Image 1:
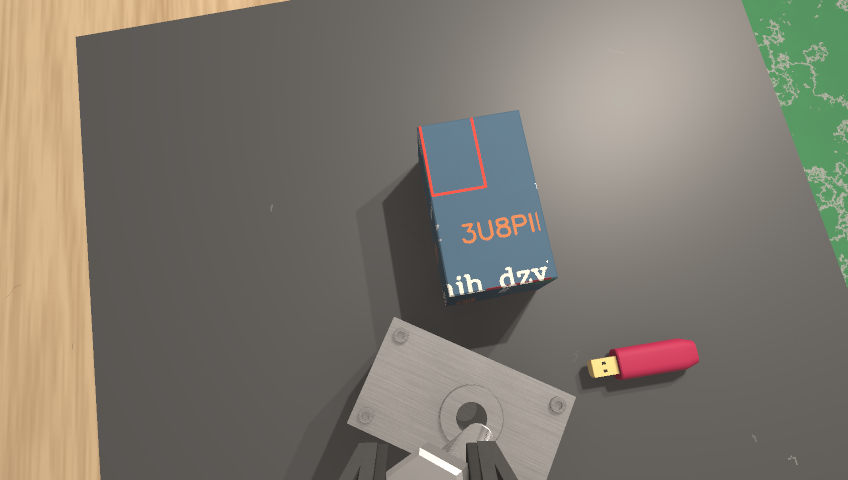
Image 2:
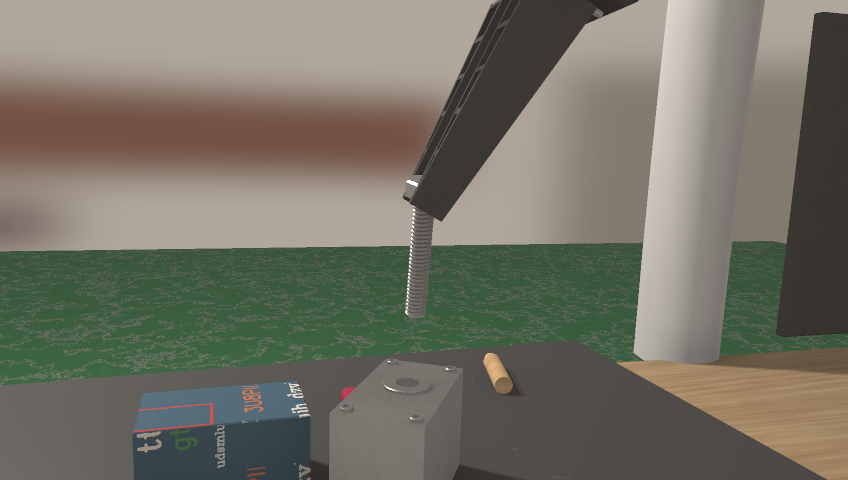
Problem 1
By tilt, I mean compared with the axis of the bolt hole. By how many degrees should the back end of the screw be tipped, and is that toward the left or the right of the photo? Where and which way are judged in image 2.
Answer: 3°, toward the left.

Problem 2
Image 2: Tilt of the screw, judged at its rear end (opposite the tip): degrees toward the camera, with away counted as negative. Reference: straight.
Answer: 14°

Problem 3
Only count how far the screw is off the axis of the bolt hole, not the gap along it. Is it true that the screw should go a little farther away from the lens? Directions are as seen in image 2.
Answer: Yes

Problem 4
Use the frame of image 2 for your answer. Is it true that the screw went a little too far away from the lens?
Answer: No

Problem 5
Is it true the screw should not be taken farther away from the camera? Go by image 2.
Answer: No

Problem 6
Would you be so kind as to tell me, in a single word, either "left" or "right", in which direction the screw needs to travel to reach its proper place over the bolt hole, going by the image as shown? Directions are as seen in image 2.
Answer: left

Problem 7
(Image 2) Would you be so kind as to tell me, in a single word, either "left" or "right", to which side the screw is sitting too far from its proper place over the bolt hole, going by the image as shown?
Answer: right
